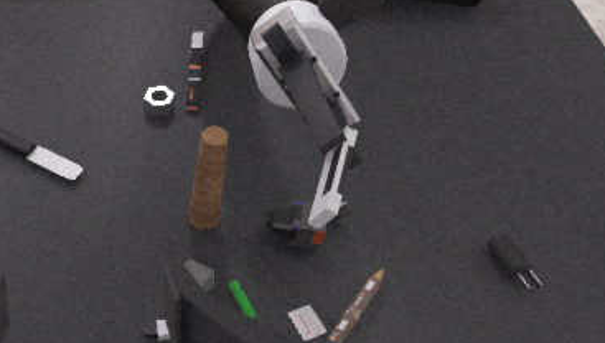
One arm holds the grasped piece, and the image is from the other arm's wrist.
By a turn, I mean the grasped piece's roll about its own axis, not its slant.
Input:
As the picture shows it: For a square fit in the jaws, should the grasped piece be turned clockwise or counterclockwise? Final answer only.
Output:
Clockwise
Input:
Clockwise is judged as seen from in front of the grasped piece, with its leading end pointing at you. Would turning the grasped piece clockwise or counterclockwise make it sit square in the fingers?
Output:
Clockwise
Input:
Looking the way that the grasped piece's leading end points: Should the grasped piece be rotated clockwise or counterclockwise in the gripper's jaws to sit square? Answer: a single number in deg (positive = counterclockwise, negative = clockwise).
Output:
26
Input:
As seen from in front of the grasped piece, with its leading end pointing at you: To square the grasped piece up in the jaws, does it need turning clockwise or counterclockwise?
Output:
Clockwise
